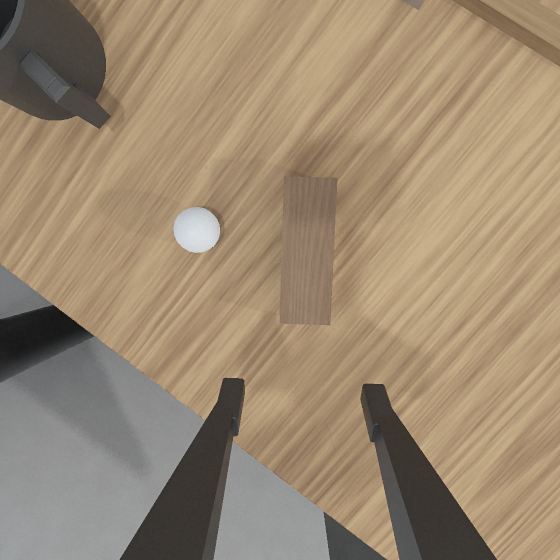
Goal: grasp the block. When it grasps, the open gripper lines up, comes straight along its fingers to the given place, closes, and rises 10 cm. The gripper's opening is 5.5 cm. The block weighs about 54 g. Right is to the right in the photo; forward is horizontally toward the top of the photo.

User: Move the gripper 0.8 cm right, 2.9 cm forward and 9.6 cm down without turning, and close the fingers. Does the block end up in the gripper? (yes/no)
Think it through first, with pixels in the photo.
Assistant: Open fingertips: (270, 295) and (345, 298)
Their height above the table: 1.4 cm
Way in: clear.
The fingers overlap it by 1.2 cm from their tips.
Width at the pads: 3.5 cm
Once gripped, the pads press on it head-on.
Weight: about 54 g
Center of mass: (306, 251)
The pads can hold that.
Answer: yes

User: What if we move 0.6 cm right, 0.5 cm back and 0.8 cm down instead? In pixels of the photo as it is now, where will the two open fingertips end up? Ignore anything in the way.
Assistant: (258, 389) and (369, 393)

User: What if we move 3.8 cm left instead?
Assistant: (165, 386) and (280, 391)

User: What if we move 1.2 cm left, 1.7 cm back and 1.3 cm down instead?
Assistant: (225, 407) and (331, 411)
